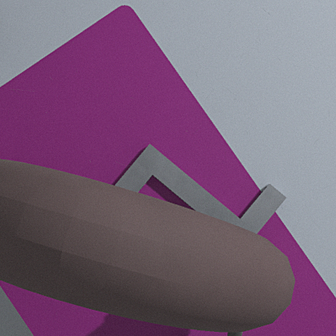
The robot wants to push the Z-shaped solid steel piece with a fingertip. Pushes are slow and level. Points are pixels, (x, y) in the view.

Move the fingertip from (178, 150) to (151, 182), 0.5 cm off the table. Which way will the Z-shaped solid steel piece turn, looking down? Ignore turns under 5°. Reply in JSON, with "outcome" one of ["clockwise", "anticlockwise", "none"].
{"outcome": "anticlockwise"}
